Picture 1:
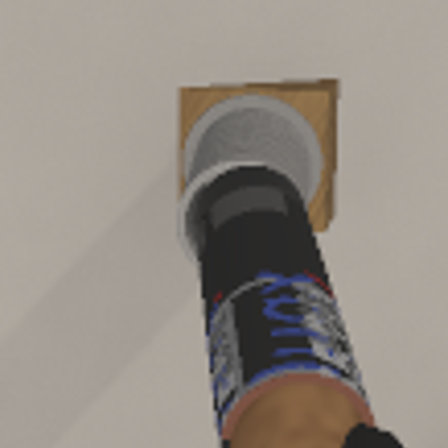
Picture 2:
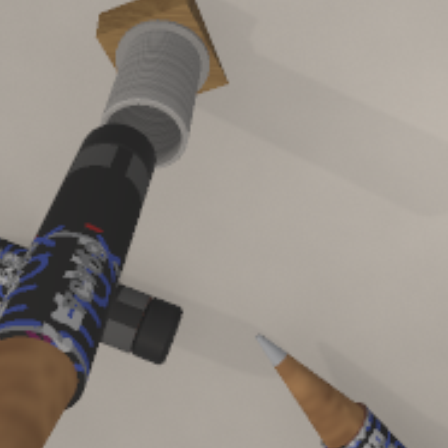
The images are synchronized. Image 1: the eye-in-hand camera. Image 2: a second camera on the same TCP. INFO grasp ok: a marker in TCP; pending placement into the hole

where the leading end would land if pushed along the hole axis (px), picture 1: (251, 201)
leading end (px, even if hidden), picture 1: (249, 215)
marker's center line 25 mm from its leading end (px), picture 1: (266, 295)
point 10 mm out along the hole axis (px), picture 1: (237, 251)
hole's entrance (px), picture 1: (241, 225)
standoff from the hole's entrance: 0.59 cm
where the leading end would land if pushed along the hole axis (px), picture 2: (124, 136)
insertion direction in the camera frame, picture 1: [0.00, -0.29, 0.96]
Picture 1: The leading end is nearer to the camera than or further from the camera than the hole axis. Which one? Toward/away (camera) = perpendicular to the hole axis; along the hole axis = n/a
nearer
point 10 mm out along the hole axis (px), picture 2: (134, 167)
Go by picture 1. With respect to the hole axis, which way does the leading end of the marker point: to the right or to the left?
left
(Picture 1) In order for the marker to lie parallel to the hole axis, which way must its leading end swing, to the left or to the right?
right
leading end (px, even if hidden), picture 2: (119, 154)
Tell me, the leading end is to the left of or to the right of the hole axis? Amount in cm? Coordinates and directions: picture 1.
0.09 cm right
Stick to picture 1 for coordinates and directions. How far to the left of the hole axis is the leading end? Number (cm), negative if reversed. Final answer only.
-0.09
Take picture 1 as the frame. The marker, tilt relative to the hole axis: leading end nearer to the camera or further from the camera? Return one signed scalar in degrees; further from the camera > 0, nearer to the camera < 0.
-1
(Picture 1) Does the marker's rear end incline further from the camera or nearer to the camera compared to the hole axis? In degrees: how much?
1° further
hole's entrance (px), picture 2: (143, 136)
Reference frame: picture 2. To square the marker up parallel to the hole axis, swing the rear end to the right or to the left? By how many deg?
3° right
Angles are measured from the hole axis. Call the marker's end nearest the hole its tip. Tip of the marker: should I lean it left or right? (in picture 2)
Left.
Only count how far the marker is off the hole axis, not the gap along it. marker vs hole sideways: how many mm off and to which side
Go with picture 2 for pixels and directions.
3.7 mm, left
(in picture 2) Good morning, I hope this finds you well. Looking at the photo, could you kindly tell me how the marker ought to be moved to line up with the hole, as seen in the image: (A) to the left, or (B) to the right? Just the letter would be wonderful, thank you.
B
